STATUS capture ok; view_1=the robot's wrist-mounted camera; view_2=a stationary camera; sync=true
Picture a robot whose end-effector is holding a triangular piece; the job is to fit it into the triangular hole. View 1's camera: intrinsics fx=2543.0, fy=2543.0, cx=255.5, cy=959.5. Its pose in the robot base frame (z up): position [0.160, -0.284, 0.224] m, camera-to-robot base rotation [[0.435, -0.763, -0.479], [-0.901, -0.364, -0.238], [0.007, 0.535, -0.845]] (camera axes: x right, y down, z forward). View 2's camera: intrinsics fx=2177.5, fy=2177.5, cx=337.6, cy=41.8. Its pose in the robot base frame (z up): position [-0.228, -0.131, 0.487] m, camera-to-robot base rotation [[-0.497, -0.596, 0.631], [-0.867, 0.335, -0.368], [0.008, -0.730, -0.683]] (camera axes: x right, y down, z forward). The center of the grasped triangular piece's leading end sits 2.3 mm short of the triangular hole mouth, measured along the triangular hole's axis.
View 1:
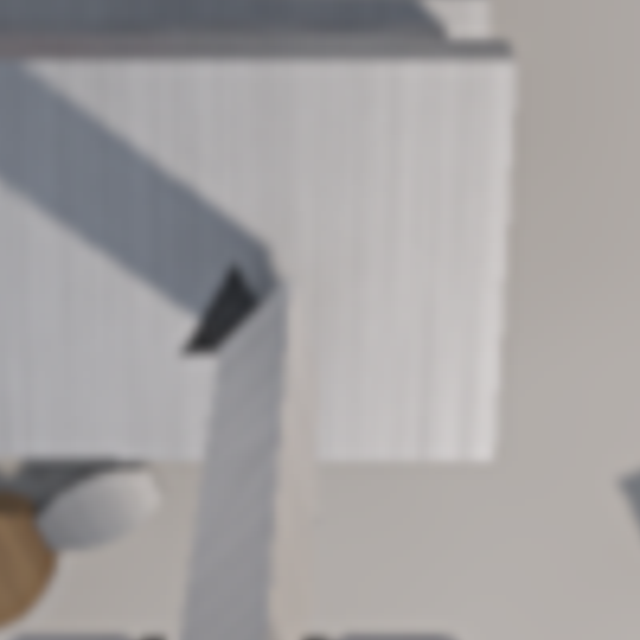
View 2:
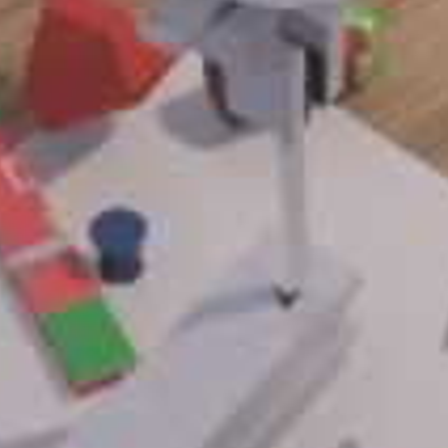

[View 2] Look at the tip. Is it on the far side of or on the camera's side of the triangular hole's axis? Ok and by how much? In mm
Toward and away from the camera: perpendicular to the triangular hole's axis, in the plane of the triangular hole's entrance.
2.7 mm to the far side

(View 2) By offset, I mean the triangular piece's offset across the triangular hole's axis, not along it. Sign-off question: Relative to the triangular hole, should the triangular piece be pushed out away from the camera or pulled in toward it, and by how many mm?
In toward the camera, 2.7 mm

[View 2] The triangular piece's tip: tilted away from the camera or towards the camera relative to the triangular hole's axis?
away

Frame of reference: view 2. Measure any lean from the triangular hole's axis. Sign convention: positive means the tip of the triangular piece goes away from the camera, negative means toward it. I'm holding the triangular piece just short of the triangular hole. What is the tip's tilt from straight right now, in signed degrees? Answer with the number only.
2

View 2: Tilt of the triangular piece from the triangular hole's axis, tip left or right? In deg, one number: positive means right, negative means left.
1

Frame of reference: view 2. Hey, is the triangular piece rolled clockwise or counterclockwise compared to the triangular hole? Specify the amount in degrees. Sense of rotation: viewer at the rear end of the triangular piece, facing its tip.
13° clockwise
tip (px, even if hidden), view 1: (277, 330)
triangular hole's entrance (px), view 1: (234, 323)
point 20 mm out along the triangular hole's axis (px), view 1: (234, 418)
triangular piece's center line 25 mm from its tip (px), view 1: (267, 455)
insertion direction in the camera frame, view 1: [-0.01, -0.53, 0.84]
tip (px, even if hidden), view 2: (293, 284)
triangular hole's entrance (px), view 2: (287, 297)
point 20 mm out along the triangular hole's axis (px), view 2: (286, 248)
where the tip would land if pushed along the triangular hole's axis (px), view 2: (293, 290)
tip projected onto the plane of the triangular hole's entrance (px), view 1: (276, 320)
